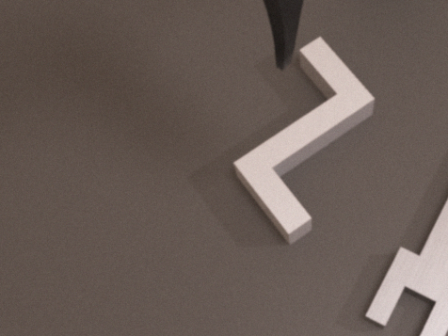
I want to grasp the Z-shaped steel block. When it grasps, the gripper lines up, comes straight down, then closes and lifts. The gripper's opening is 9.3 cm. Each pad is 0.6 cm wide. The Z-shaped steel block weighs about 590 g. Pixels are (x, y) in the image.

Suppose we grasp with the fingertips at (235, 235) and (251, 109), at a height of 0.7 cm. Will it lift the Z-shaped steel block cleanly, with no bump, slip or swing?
No
